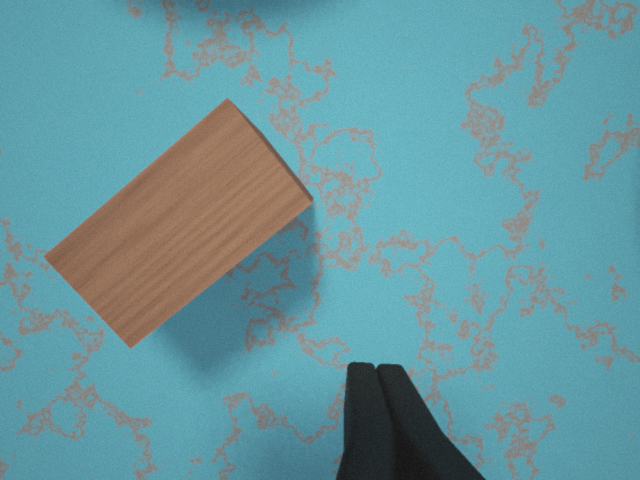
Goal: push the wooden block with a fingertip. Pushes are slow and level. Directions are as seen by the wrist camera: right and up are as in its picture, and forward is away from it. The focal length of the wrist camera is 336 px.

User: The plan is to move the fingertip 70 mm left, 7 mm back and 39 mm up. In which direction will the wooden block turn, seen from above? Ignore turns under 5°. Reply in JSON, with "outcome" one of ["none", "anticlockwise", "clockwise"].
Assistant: {"outcome": "clockwise"}
